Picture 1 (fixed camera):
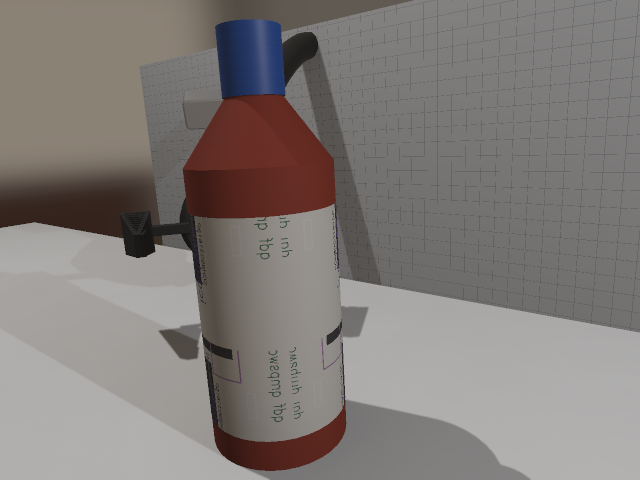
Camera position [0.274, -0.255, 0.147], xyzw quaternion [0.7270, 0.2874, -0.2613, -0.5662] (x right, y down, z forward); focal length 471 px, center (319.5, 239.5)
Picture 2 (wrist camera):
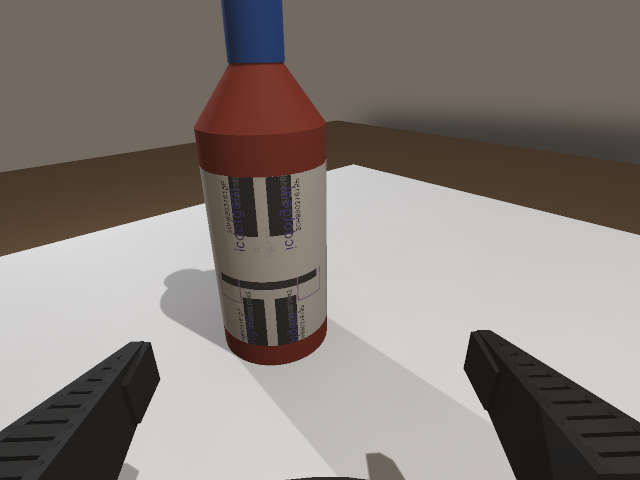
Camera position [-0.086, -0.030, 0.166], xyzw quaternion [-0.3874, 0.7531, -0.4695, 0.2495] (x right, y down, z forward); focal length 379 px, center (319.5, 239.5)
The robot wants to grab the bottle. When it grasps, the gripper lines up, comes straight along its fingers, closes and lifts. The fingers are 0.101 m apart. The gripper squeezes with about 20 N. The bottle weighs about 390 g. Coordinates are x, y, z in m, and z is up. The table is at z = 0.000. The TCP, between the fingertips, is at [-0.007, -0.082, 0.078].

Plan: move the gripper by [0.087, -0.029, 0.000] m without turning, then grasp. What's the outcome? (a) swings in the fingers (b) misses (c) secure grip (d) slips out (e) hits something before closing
d
